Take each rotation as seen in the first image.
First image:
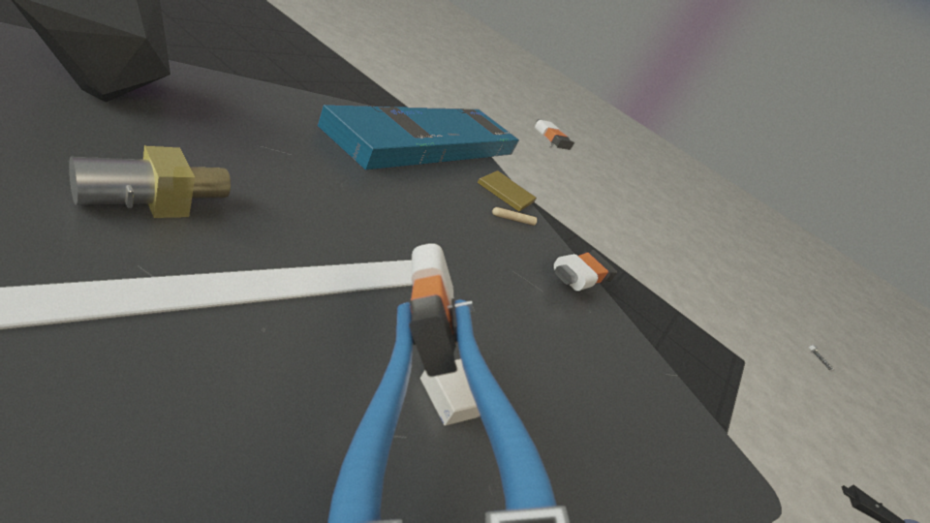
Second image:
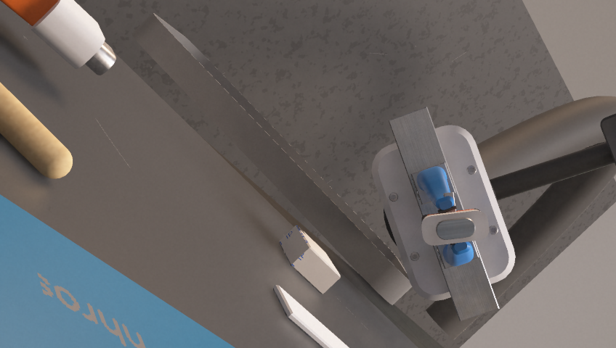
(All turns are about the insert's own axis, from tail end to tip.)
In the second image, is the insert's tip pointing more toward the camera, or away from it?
Toward

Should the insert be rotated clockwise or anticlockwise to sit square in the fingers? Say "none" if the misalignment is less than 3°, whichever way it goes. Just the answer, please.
Clockwise

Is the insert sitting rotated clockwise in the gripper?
No
